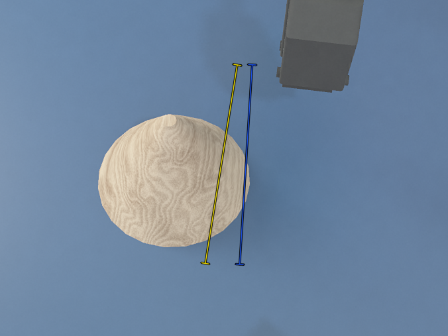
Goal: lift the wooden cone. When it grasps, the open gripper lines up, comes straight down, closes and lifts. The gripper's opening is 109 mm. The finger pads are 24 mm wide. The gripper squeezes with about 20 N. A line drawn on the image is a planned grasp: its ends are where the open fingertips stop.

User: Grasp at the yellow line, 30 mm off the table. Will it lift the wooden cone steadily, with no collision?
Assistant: No.
